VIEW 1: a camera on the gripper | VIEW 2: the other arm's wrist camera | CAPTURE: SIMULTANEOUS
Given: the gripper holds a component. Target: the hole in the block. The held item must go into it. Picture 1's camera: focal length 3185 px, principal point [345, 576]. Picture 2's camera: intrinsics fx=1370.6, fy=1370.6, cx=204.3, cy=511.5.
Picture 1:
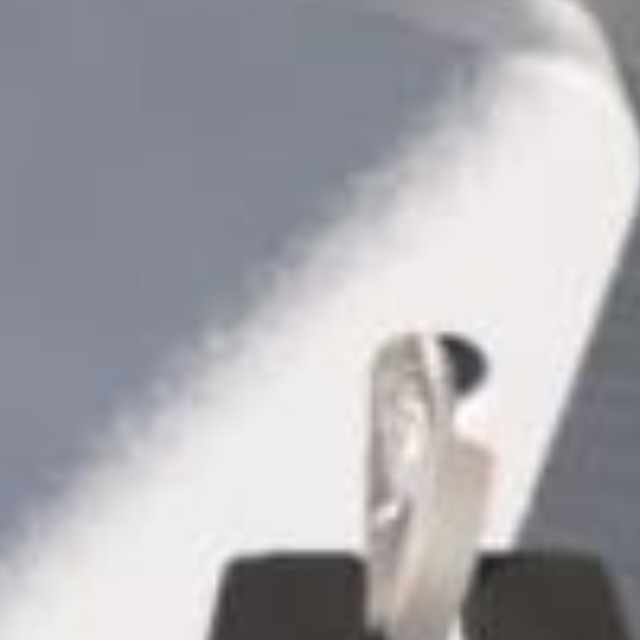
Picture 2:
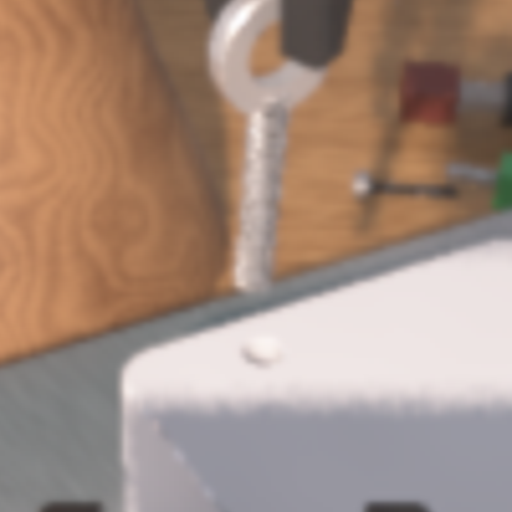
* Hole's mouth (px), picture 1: [445, 380]
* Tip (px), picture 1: [411, 371]
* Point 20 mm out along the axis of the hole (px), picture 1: [455, 488]
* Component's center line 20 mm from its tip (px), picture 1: [411, 493]
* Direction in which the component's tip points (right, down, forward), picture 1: [0.02, -0.38, 0.92]
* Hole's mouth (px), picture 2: [262, 351]
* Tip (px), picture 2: [253, 281]
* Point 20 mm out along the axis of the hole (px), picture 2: [271, 235]
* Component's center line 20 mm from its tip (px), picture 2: [265, 148]
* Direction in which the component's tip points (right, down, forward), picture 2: [-0.05, 0.70, 0.71]
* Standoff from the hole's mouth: 17 mm
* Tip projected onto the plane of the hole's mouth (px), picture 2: [247, 379]
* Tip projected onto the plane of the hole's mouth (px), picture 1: [406, 287]

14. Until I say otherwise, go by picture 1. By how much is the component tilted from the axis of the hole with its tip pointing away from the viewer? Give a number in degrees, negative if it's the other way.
0

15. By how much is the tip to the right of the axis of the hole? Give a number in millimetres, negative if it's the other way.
-2

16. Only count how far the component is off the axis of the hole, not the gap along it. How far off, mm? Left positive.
2 mm

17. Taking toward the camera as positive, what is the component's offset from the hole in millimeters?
6 mm

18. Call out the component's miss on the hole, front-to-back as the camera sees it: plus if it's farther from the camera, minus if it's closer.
-6 mm
